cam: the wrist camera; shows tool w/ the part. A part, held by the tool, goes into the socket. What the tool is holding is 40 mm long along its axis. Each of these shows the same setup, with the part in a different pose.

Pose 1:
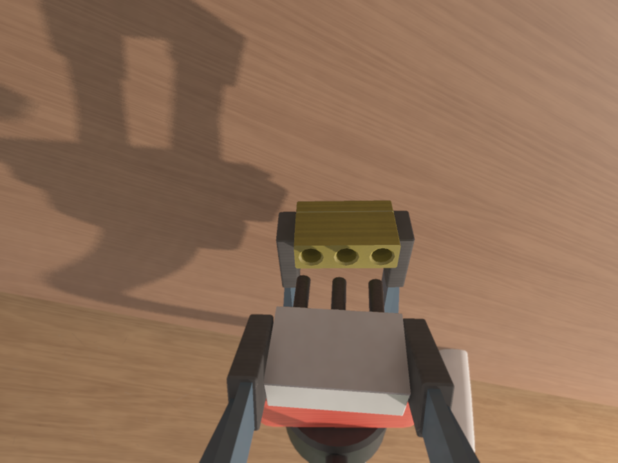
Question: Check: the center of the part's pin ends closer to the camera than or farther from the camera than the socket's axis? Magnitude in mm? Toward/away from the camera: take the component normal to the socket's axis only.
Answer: farther, 4.6 mm
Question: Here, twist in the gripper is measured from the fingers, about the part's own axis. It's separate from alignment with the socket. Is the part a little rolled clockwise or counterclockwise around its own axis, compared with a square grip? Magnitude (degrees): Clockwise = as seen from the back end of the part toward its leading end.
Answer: 0°
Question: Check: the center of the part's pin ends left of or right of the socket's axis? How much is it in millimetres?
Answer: left, 2.8 mm
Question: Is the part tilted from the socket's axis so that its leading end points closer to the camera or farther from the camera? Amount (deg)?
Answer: 0°
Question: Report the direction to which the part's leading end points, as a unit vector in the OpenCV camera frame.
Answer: [0.08, -0.69, 0.72]
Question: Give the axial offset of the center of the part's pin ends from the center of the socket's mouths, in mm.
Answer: 6.7 mm

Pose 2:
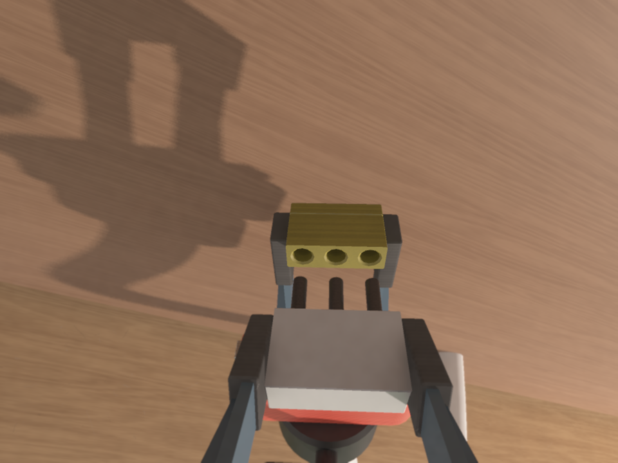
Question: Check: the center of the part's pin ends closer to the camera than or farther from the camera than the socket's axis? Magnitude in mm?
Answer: 0.0 mm
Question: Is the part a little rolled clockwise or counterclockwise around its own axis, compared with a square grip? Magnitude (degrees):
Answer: 0°
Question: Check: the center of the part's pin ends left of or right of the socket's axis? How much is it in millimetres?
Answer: 0.0 mm
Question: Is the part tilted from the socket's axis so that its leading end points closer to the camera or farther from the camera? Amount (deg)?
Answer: 0°
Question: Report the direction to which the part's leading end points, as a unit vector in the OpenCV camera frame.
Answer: [0.04, -0.69, 0.73]
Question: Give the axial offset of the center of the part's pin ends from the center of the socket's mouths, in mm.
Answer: 11.1 mm

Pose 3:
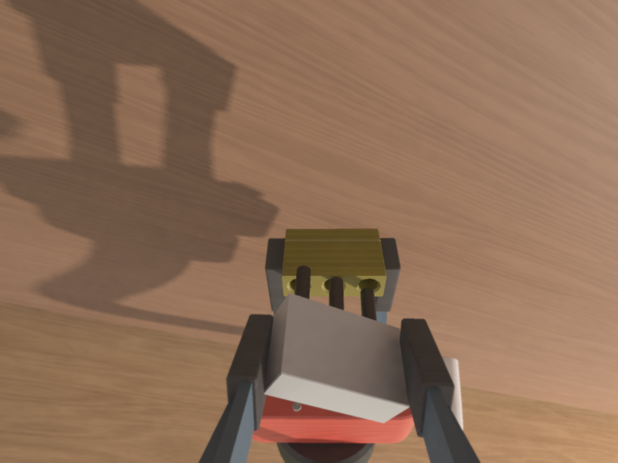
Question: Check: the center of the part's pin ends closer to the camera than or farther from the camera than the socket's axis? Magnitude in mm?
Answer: closer, 4.4 mm
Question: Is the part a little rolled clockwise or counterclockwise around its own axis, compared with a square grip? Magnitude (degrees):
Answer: clockwise, 26°
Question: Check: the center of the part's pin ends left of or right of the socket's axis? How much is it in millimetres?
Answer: right, 0.9 mm
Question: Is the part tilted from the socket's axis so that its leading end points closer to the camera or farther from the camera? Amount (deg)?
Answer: 0°
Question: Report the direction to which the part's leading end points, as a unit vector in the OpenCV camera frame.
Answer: [0.04, -0.69, 0.73]
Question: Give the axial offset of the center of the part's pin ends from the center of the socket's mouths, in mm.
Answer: 1.5 mm

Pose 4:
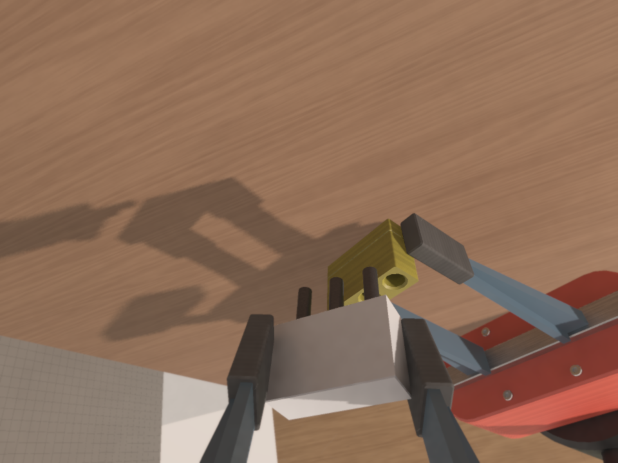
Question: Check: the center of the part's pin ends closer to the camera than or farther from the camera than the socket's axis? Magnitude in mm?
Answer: closer, 10.4 mm
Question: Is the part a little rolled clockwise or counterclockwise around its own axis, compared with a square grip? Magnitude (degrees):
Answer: counterclockwise, 28°
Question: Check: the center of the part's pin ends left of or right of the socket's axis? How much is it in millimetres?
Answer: left, 11.2 mm
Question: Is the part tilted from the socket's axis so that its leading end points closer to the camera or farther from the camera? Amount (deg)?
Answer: 0°
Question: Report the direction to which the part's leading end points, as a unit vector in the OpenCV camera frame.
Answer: [0.05, -0.69, 0.73]
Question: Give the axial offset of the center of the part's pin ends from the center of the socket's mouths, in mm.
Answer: 0.4 mm
